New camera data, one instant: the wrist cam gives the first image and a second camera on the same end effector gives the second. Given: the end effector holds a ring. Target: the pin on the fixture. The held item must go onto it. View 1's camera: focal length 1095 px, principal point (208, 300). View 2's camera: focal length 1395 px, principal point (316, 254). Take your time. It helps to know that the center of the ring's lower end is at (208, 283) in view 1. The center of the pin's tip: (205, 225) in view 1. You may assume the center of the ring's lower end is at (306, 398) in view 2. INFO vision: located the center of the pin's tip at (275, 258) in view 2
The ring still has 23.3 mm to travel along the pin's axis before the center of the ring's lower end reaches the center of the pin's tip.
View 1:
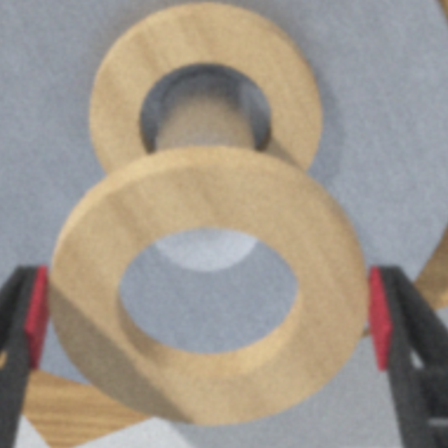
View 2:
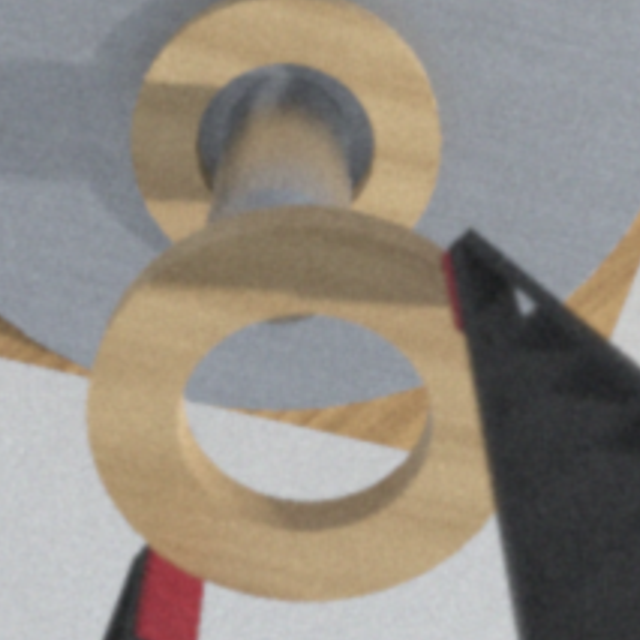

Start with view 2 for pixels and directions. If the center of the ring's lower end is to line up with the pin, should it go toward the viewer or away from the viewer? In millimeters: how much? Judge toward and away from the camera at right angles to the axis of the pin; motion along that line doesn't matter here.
toward, 4 mm

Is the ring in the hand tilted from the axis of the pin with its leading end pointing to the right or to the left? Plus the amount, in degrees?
0 deg

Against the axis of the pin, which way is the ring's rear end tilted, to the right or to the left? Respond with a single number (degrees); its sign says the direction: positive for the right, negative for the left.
0

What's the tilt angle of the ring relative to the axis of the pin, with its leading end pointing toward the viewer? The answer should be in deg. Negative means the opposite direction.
0
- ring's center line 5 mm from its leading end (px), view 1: (208, 305)
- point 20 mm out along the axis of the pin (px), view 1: (204, 302)
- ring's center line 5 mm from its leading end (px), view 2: (305, 425)
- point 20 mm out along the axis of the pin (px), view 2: (268, 345)
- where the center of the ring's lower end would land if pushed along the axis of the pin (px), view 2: (310, 290)
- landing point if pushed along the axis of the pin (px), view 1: (208, 194)
